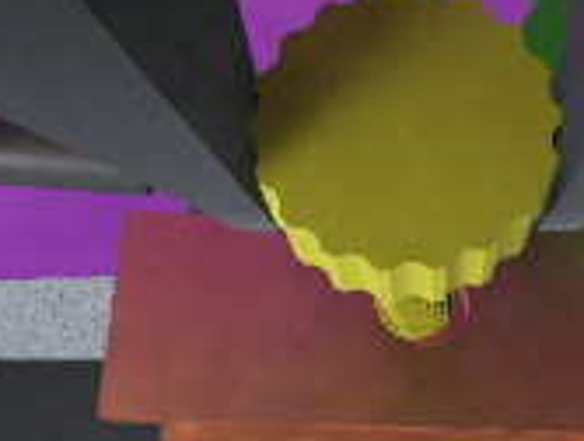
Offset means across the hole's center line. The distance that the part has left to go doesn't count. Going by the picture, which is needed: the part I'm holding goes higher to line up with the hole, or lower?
higher

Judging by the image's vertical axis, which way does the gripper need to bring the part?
Up

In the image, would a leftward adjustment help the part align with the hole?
No
